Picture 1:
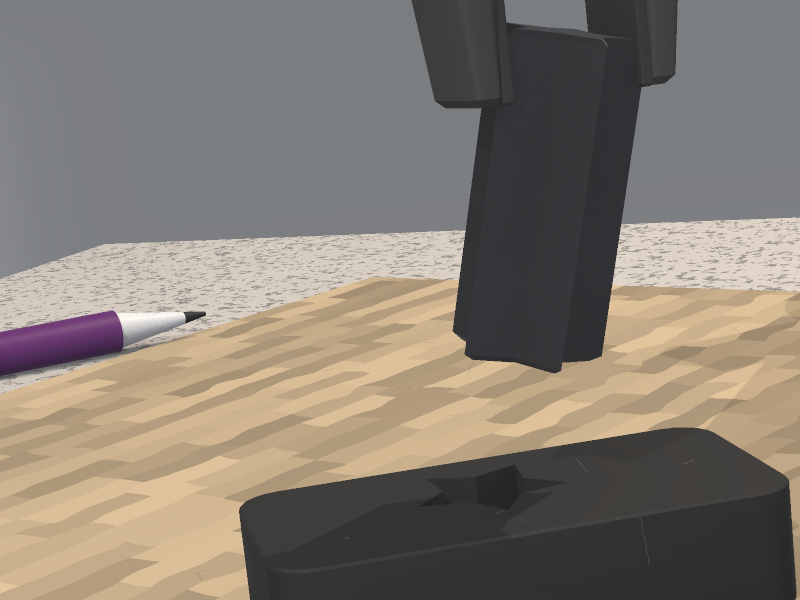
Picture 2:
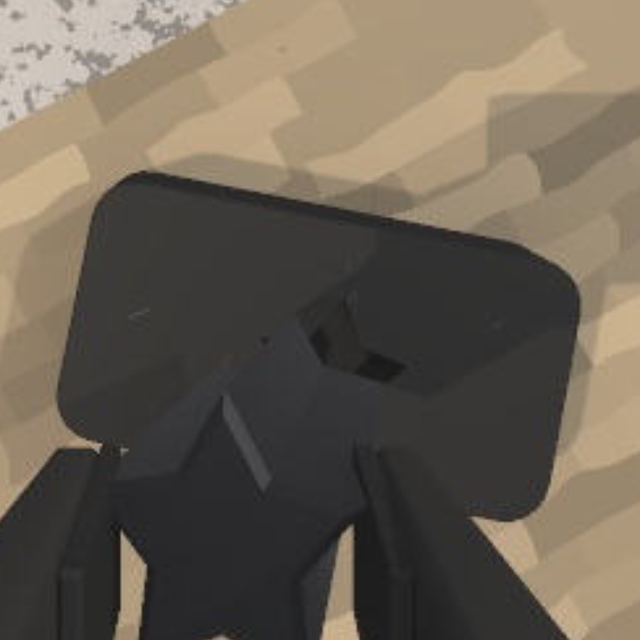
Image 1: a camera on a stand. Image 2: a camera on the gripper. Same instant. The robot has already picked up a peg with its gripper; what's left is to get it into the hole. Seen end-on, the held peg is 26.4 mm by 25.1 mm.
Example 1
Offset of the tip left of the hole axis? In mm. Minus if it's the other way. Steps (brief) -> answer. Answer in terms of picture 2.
Tip at (294, 406), hole at (329, 376)
Gap along the axis ≈ 22.9 mm
Pushed straight in, it lands at (285, 359)
Its miss has a component of 37.5 px left
Scale that way ≈ 5.64 px/mm
Offset = 37.5 / 5.64 = 6.6 mm
Answer: +6.6
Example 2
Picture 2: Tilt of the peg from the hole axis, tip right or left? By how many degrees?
right, 9°
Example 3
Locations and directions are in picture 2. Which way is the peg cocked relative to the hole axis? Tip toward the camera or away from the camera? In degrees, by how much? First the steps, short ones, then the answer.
Tip at (294, 406)
50 mm back along its center line: (231, 528)
If it were straight, that would be at (333, 595)
The difference has a component of 85.2 px toward the camera
At about 10.61 px/mm, that's 85.2 / 10.61 = 8.0 mm
Its back end leans asin(8.0 / 50) = 9° that way, so its tip points away from the camera
Answer: away, 9°
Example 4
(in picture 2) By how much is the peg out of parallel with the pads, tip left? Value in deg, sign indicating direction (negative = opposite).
-11
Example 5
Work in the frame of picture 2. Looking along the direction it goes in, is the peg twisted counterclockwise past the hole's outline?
Yes.
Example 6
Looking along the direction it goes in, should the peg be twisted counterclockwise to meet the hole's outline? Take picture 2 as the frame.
No.
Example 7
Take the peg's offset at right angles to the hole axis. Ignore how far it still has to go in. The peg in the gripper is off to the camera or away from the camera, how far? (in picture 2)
To the camera, 4.9 mm.
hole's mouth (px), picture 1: (486, 488)
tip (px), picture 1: (521, 354)
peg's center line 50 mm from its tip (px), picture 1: (562, 63)
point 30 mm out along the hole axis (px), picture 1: (470, 319)
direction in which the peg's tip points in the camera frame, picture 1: [-0.12, 0.97, 0.21]
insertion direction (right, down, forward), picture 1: [0.10, 0.98, 0.18]
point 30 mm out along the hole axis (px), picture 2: (352, 445)
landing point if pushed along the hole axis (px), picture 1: (534, 482)
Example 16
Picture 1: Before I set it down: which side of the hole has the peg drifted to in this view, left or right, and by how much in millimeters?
Right, 8.2 millimeters
